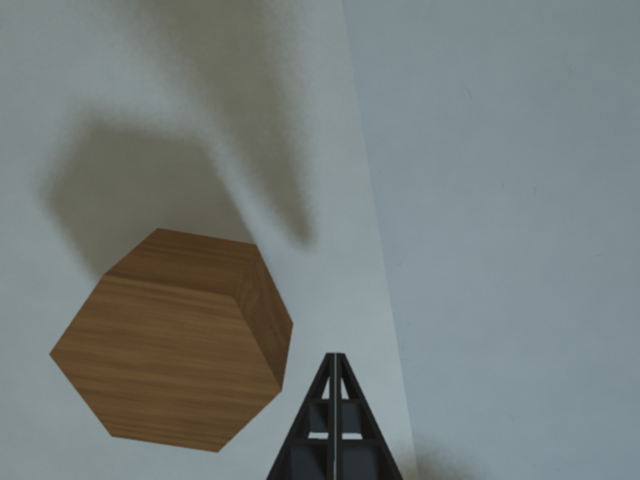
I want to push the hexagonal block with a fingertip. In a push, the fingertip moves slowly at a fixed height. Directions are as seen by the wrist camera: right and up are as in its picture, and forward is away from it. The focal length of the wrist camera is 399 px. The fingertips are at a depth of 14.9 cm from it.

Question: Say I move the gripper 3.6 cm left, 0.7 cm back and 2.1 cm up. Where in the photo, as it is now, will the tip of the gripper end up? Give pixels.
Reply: (234, 309)

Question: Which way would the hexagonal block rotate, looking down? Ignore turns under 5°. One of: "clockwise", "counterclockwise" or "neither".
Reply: counterclockwise

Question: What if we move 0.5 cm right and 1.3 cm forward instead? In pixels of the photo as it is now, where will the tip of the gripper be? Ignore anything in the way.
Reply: (346, 351)

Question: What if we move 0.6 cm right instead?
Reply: (352, 361)

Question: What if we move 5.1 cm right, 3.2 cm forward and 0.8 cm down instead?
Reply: (445, 358)

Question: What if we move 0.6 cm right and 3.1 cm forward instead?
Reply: (346, 340)

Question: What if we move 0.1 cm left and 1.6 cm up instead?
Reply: (332, 318)

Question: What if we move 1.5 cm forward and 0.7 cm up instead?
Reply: (334, 333)

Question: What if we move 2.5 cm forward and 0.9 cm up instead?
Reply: (333, 322)
